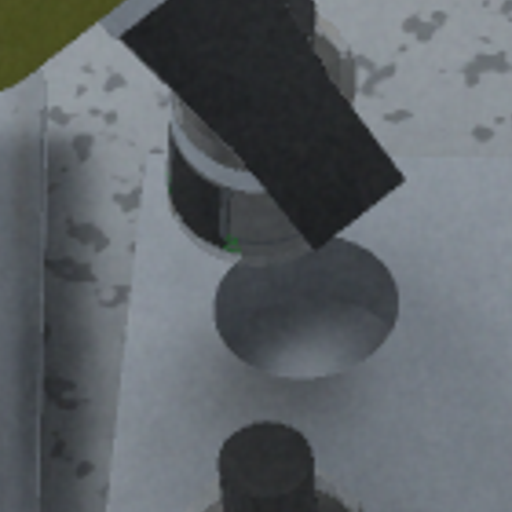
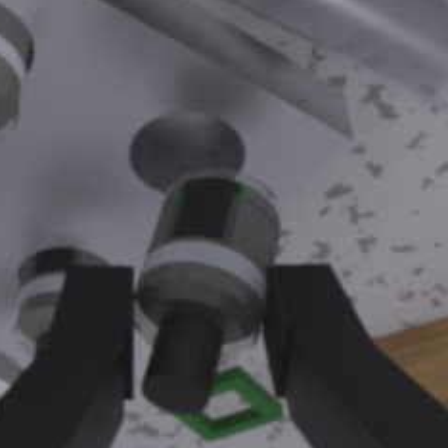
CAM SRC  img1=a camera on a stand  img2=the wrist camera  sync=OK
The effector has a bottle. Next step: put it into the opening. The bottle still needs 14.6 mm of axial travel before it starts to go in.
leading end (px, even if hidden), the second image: (225, 203)
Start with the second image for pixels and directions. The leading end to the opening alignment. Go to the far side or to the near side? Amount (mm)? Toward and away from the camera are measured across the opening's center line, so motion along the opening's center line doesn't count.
far side, 2 mm
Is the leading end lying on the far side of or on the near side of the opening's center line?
near side
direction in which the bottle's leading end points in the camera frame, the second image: [0.25, -0.67, 0.70]
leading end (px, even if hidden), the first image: (255, 196)
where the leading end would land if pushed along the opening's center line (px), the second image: (223, 148)
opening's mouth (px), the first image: (306, 305)
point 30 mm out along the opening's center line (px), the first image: (292, 140)
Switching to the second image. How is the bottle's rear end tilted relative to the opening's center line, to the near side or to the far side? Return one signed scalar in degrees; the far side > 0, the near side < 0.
-1
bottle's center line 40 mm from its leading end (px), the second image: (176, 387)
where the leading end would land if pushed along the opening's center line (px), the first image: (262, 275)
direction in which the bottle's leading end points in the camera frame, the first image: [-0.07, 0.56, 0.83]
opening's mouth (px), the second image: (187, 155)
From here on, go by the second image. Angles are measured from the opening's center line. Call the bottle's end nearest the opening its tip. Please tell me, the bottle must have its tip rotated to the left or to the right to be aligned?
To the left.
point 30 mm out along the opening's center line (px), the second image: (186, 277)
